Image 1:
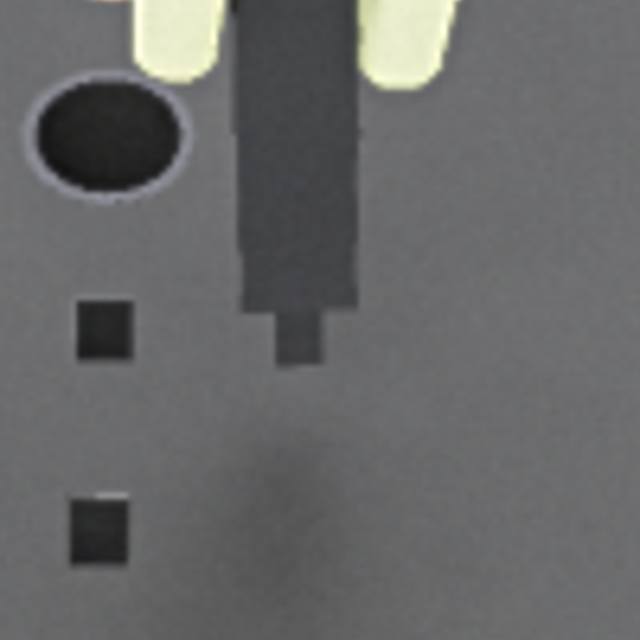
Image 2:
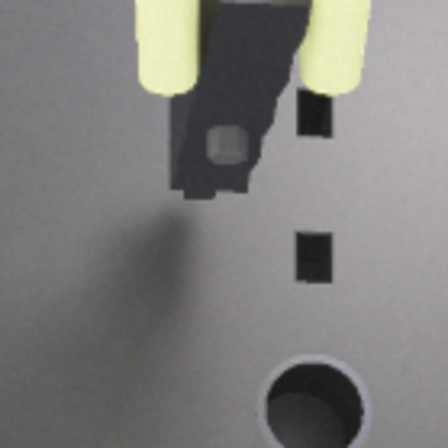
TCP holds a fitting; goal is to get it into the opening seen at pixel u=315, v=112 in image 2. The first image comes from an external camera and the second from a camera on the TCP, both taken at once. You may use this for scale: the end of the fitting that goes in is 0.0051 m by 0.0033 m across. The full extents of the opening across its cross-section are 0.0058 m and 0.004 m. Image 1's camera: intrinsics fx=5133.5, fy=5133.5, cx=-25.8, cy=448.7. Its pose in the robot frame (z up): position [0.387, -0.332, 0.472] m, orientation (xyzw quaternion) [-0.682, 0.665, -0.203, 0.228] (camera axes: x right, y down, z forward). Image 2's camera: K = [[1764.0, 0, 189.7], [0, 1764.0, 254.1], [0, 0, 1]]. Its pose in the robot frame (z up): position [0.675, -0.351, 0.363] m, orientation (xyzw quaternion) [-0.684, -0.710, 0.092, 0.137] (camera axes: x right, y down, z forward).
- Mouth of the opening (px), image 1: (98, 529)
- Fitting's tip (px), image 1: (298, 338)
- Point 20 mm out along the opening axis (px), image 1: (96, 360)
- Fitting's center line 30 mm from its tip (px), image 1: (295, 64)
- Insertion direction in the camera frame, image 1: [0.03, 0.58, 0.81]
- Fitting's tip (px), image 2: (198, 179)
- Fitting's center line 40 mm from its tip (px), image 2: (245, 19)
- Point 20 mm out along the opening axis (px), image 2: (341, 38)
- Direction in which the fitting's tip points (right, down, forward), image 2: [-0.10, 0.32, 0.94]
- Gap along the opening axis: 7.0 mm
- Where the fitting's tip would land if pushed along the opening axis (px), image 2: (193, 201)
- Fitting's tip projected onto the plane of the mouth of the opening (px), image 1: (296, 397)
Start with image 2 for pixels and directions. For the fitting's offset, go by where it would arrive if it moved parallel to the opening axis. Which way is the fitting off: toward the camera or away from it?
Toward the camera, 14.7 mm.
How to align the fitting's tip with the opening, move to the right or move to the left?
Right
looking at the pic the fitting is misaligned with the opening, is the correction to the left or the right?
to the right
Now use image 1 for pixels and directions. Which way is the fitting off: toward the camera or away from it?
Away from the camera, 11.8 mm.
